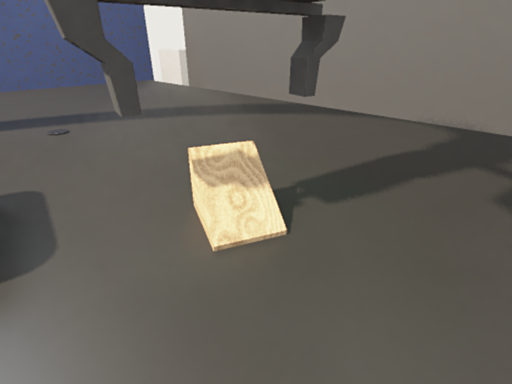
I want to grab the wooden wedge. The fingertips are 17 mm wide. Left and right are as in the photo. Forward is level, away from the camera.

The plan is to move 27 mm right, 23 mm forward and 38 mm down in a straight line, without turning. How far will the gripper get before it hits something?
About 41 mm
